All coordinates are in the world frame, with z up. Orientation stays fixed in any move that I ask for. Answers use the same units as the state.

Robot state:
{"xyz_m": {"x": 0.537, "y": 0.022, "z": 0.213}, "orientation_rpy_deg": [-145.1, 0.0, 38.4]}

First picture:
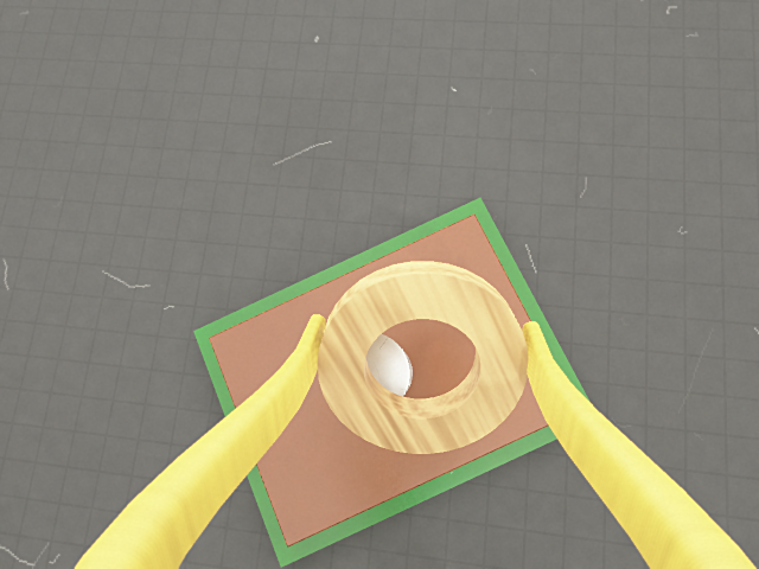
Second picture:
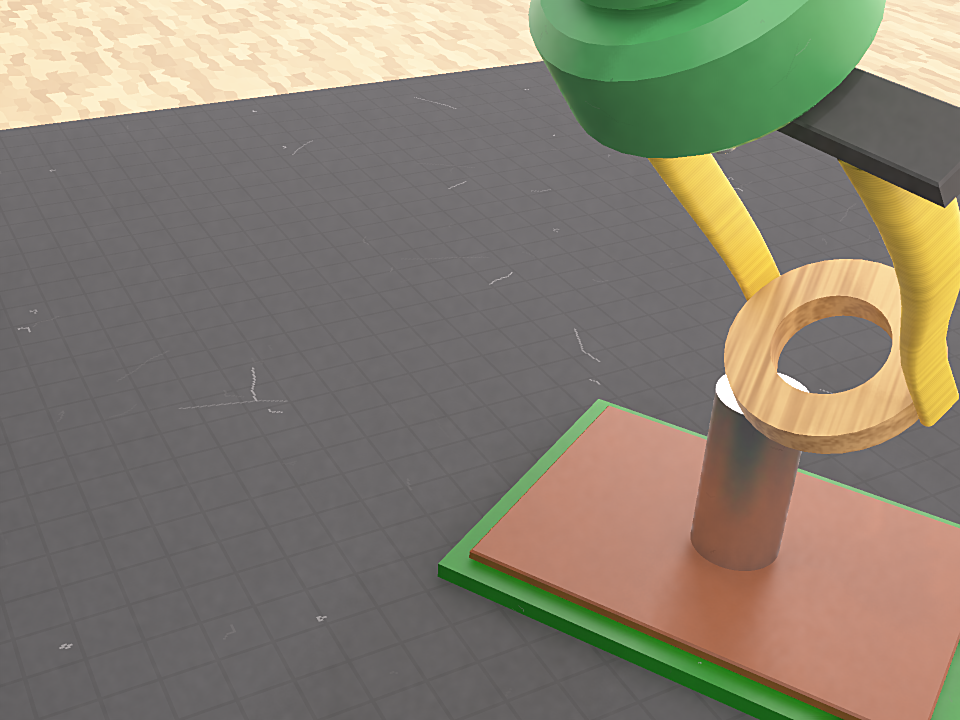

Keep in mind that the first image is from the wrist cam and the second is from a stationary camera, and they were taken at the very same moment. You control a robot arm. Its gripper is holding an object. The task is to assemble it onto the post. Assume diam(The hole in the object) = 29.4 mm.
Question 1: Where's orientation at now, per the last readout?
[-145.1, 0.0, 38.4]
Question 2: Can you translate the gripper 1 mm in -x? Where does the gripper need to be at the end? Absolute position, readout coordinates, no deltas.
{"x": 0.536, "y": 0.022, "z": 0.213}
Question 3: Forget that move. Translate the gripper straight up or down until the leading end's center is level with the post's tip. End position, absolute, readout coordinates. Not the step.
{"x": 0.537, "y": 0.022, "z": 0.197}
